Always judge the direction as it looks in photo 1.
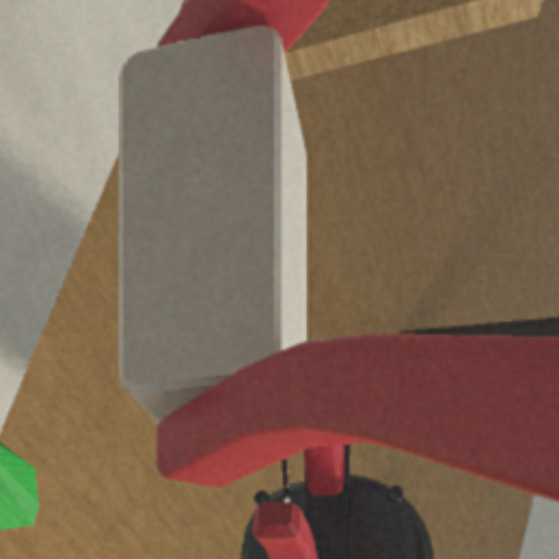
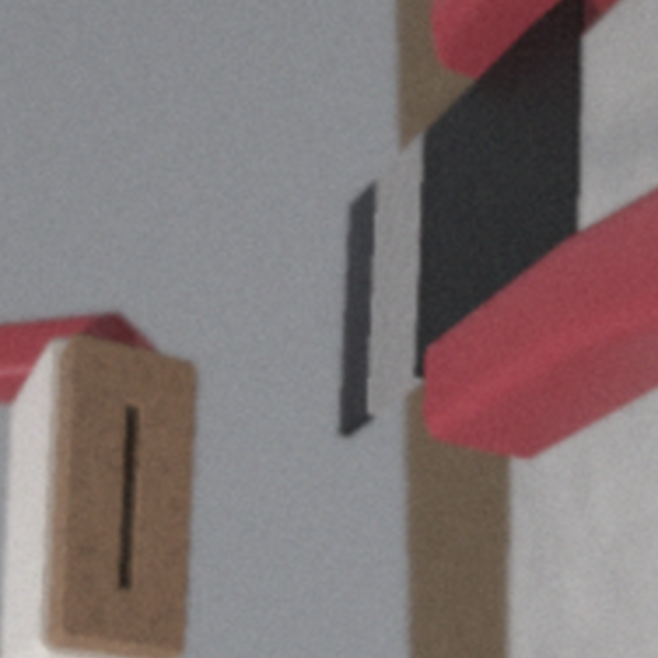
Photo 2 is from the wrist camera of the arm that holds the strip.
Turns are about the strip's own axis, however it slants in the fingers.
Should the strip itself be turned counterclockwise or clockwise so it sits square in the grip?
Clockwise
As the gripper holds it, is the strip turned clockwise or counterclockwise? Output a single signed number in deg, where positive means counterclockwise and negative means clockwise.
+6
